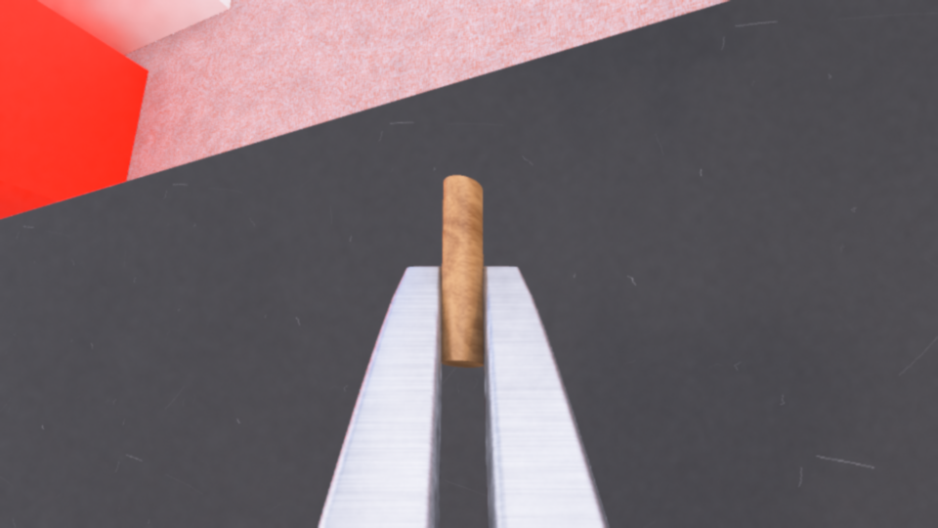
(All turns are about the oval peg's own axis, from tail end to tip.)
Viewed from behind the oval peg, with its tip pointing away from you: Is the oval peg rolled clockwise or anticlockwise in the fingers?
Anticlockwise

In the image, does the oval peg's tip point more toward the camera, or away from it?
Away

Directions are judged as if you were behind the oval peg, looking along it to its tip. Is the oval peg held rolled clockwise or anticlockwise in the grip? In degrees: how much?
25° anticlockwise

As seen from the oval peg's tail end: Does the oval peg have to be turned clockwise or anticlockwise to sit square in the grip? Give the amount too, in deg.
25° clockwise

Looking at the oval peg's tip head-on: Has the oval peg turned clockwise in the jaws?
Yes
